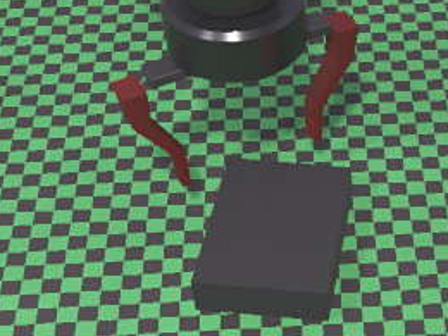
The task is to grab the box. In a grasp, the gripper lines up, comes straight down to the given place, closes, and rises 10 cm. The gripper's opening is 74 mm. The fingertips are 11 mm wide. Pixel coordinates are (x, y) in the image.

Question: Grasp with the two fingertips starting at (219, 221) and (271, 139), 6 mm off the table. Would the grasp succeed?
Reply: No
